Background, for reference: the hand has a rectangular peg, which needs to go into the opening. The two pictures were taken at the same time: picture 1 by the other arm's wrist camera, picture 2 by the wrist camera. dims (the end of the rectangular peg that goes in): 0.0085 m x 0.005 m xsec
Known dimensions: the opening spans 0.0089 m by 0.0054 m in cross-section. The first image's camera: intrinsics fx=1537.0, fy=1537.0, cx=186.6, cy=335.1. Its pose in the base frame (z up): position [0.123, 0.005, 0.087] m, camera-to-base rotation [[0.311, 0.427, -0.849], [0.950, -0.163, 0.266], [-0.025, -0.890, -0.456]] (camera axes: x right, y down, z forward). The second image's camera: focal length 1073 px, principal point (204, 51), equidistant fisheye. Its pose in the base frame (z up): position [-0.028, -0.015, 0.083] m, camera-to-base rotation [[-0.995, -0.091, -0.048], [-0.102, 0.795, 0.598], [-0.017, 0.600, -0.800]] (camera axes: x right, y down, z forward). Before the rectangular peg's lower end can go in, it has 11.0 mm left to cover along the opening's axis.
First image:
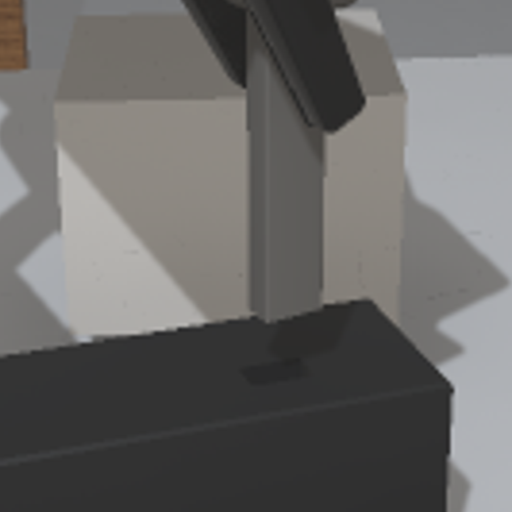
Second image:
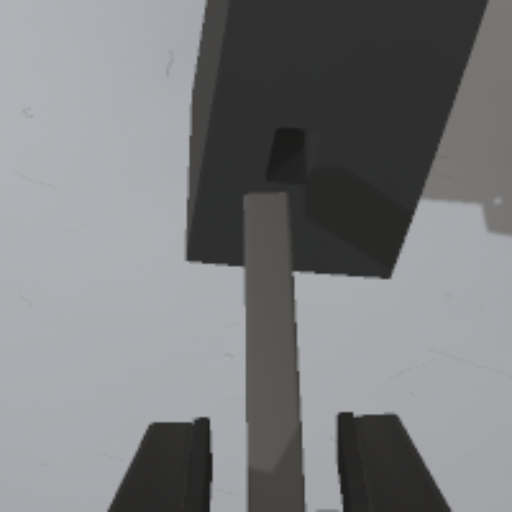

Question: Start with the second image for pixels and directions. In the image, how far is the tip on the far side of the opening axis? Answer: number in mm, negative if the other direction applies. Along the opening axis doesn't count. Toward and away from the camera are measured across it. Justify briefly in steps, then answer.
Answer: The second image: tip at (267, 220), opening at (292, 156)
The first image: tip at (285, 308), opening at (276, 371)
Let g be the gap along the axis, d the offset away from the second image's camera, and s the offset to the right in the second image
s ≈ -3.3 mm
In the second image it looks 6.9 mm out along the axis: 0.68 g + 0.74 d + 0.01 s = 6.9
In the first image it looks 1.1 mm across the axis (right is positive): 0.85 d - 0.53 s = 1.1
Solving: g = 11.0 mm, d = -0.8 mm
Answer: -0.8
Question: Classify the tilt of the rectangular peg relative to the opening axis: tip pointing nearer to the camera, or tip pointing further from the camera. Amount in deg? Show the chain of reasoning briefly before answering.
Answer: If it were straight, the rectangular peg would be seen about 46° from end-on
It's seen about 46° from end-on
Its back end leans 46 - 46 = 0°
Answer: 0°
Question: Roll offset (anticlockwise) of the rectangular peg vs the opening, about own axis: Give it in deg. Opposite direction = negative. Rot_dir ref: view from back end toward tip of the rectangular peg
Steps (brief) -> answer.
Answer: Across its tip, its midline runs from (245, 221) to (289, 219)
Matched to the opening, that would run from (245, 218) to (289, 222)
So it's rolled about 11° anticlockwise
Answer: 11
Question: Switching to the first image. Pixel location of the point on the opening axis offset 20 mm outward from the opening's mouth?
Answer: (276, 234)
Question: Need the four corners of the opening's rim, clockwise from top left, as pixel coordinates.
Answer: (238, 368), (300, 357), (315, 375), (251, 386)
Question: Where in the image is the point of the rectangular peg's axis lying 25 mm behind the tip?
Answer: (286, 122)
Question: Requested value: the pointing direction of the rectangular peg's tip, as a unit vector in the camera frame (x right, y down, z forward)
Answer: [0.03, 0.89, 0.46]
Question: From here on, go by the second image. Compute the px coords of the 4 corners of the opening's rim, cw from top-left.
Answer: (276, 126), (321, 131), (307, 185), (264, 181)
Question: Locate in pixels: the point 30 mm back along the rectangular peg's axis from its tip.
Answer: (274, 449)
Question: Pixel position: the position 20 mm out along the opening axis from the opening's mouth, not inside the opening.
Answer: (300, 283)
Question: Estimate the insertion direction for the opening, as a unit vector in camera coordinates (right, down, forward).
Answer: [0.02, -0.60, 0.80]
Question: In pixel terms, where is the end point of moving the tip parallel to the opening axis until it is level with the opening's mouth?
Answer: (264, 153)
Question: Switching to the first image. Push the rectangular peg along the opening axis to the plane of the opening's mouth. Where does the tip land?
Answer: (285, 383)
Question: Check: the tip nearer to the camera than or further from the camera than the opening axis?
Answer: Nearer
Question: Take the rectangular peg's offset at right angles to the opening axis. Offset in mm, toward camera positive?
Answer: 3.1 mm
